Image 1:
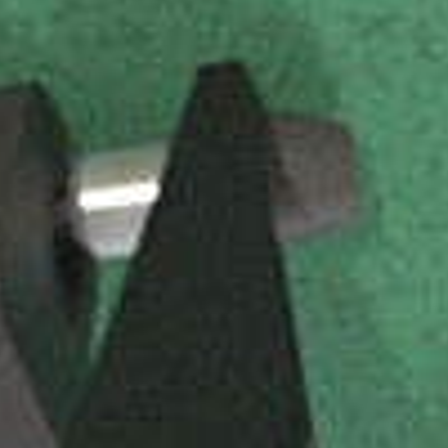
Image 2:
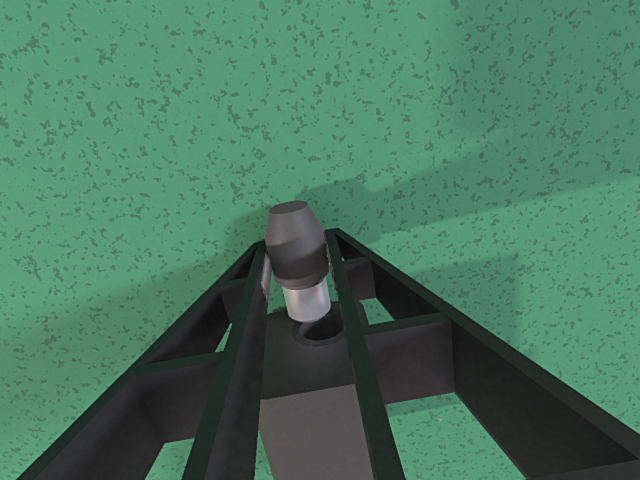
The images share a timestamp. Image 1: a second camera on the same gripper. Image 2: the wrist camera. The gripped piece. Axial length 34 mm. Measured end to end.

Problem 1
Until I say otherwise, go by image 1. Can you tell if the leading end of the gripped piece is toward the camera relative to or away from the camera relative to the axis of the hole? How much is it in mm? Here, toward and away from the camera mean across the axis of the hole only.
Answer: Away, 1.9 mm

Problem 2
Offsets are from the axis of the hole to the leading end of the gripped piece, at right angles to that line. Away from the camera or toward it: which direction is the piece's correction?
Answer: Toward the camera.

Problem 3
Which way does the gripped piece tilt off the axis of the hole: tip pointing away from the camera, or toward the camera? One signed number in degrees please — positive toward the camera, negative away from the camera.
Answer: 0
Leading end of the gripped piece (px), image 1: [79, 207]
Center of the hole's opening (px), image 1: [68, 254]
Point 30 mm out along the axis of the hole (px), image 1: [316, 221]
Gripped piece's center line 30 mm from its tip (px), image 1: [324, 173]
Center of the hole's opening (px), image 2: [322, 326]
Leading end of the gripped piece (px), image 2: [310, 313]
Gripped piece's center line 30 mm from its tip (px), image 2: [291, 221]
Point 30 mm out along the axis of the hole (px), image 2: [303, 231]
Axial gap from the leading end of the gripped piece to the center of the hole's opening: 1.6 mm
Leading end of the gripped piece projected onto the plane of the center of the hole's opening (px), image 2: [311, 318]
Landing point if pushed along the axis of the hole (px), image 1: [66, 209]

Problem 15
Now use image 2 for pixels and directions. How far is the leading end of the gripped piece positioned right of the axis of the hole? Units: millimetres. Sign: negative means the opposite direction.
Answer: -2.6

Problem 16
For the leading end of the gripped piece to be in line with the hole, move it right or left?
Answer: Right
